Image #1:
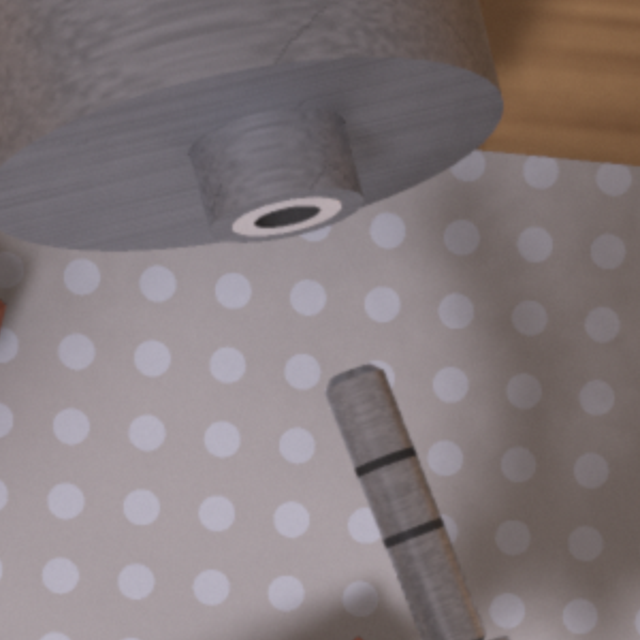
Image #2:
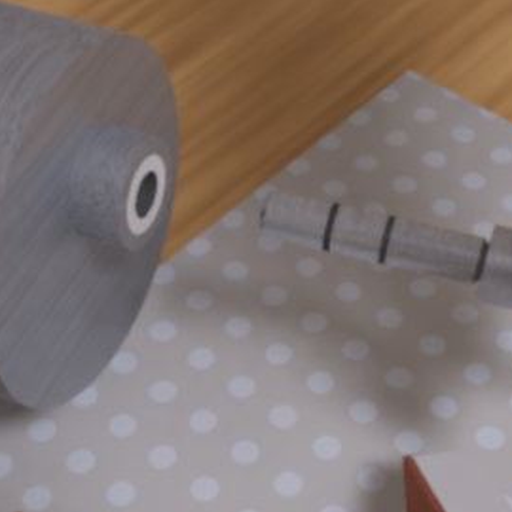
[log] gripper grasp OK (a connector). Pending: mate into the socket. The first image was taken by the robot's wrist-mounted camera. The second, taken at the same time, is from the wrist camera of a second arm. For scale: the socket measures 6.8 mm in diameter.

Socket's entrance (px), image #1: [287, 216]
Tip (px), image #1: [350, 372]
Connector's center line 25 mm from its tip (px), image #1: [443, 607]
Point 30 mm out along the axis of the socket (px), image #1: [361, 511]
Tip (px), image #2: [263, 211]
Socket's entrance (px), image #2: [146, 194]
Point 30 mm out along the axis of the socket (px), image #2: [351, 255]
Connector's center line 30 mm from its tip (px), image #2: [484, 262]
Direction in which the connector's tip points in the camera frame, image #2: [-0.96, -0.25, 0.13]
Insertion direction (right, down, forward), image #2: [-0.92, -0.32, 0.25]
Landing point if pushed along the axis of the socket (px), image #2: [153, 179]
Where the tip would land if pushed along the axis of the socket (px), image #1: [309, 209]
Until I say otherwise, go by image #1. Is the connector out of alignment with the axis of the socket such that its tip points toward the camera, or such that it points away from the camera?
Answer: Toward
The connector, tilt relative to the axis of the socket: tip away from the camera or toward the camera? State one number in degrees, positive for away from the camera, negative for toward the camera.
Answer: -3.0
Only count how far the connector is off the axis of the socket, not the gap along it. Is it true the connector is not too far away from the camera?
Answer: Yes
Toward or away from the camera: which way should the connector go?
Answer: Away from the camera
